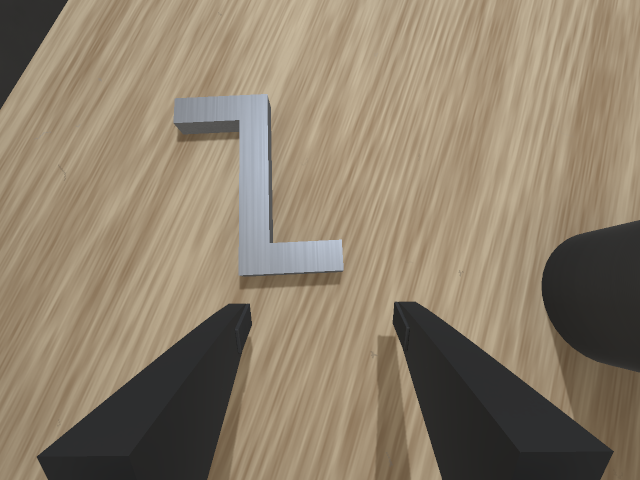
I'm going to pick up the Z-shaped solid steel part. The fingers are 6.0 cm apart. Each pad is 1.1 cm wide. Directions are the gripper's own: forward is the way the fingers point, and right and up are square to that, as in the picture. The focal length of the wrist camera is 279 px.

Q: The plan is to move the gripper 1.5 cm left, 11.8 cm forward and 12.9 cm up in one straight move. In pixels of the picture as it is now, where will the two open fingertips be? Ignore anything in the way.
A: (251, 47) and (341, 46)

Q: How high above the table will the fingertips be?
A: -1.4 cm

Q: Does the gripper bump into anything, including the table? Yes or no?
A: Yes

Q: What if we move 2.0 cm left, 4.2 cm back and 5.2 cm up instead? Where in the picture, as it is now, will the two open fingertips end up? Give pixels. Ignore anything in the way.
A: (96, 222) and (367, 219)

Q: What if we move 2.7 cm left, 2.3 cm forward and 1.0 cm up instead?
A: (205, 270) and (327, 268)

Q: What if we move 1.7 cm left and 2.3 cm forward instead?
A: (227, 287) and (347, 286)
